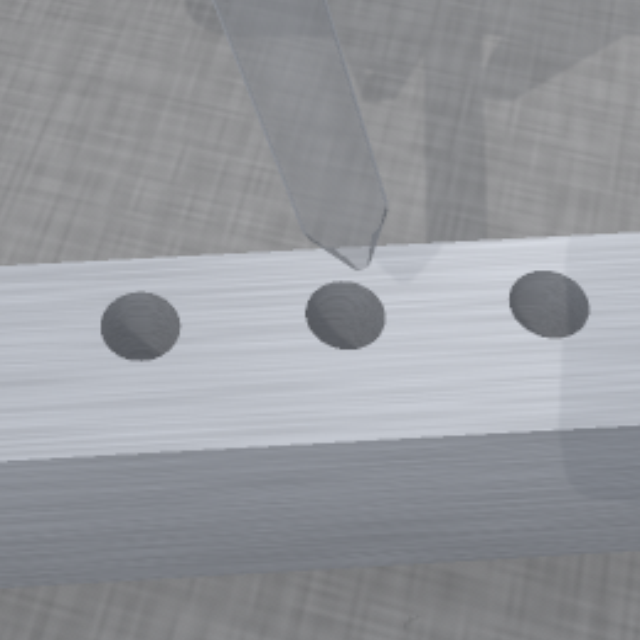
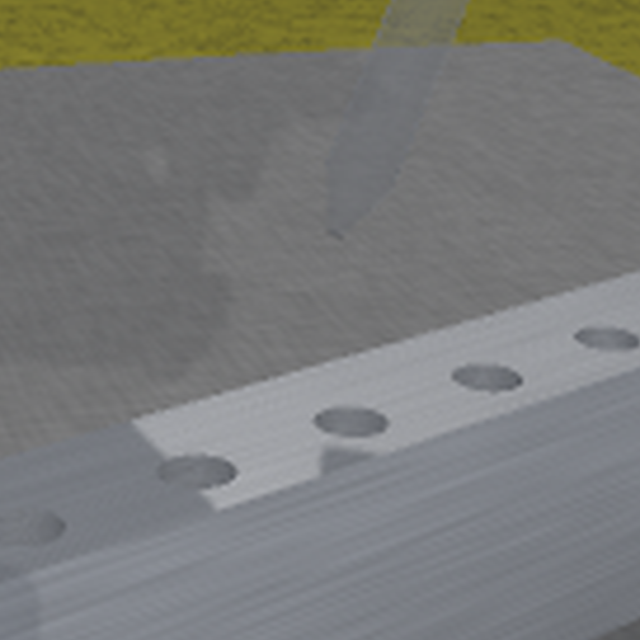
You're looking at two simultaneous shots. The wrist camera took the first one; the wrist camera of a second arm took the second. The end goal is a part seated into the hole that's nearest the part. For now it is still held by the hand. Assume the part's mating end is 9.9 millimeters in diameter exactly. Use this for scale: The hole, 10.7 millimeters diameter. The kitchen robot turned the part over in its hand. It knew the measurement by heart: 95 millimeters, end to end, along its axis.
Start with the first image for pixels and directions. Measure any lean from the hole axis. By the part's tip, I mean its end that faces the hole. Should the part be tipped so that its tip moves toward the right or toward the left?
Its tip should move toward the left.
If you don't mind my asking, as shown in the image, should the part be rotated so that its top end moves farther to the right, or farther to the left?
Its top end should move 20° farther to the right.
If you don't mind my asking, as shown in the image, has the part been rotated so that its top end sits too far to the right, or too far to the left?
Its top end sits 20° too far to the left.
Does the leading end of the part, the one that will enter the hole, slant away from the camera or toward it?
toward
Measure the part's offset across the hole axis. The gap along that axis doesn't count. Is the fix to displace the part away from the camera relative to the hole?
Yes
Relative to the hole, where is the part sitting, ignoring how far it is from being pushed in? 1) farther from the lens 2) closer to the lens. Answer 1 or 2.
2
